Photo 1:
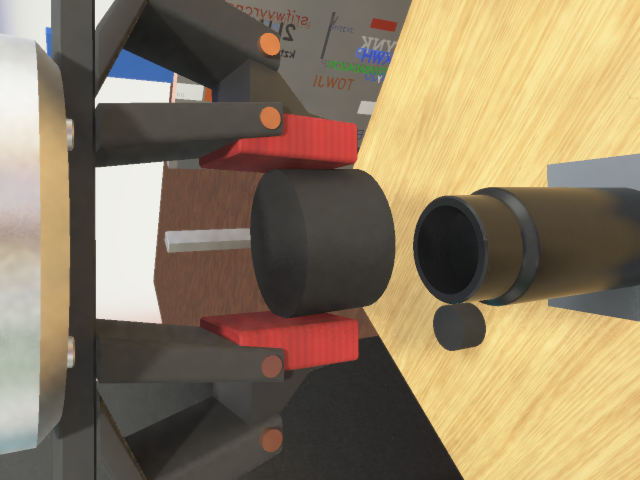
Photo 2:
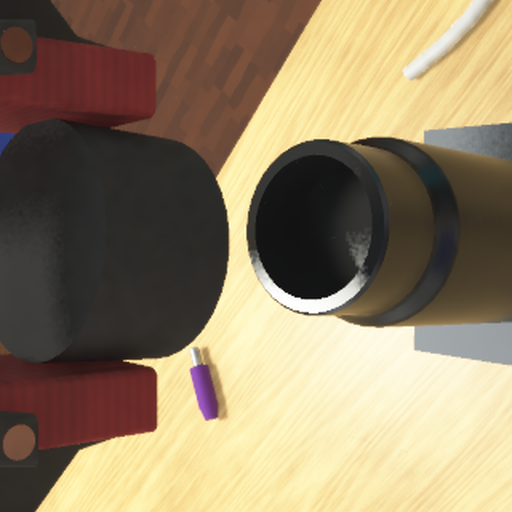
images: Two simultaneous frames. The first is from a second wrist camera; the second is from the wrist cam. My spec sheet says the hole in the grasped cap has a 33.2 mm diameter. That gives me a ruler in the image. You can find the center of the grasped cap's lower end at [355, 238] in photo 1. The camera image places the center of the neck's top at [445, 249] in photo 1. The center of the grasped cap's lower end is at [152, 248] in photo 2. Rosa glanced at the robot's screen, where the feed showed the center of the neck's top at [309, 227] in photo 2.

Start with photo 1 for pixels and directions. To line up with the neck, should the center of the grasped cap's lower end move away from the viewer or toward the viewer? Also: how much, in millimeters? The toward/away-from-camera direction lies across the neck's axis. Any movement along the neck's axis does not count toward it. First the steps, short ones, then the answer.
Photo 1: leading end at [355, 238], neck at [445, 249]
Photo 2: leading end at [152, 248], neck at [309, 227]
Let g be the gap along the axis, d the offset away from photo 1's camera, and s the offset downward in photo 1
s ≈ -4.9 mm
In photo 1 it looks 22.6 mm out along the axis: 0.75 g + 0.66 d + 0.01 s = 22.6
In photo 2 it looks 24.6 mm out along the axis: 0.63 g - 0.77 d + 0.09 s = 24.6
Solving: g = 34.2 mm, d = -4.5 mm
Answer: 4.5 mm away
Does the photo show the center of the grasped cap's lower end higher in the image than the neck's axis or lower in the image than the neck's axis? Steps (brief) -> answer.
Leading end at [355, 238], neck at [445, 249]
Gap along the axis ≈ 34.1 mm
Pushed straight on, it lands at [454, 232]
Its miss has a component of 16.4 px toward the top of the picture
Scale that way ≈ 3.36 px/mm
Offset = 16.4 / 3.36 = 4.9 mm
Answer: Higher
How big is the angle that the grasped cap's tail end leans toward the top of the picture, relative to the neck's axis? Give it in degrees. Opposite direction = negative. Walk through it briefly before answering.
Leading end at [355, 238]
20 mm back along its center line: [285, 243]
If it were straight, that would be at [285, 241]
The difference has a component of 1.8 px toward the bottom of the picture
At about 4.1 px/mm, that's 1.8 / 4.1 = 0.4 mm
Its tail end leans asin(0.4 / 20) = 1° that way, so its leading end points toward the top of the picture
Answer: -1
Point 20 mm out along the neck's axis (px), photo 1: [391, 253]
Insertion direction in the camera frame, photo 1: [0.89, -0.05, 0.46]
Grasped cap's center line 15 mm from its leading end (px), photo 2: [76, 242]
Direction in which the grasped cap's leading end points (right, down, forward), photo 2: [0.81, 0.06, 0.58]
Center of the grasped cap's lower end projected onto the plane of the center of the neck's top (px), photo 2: [290, 254]
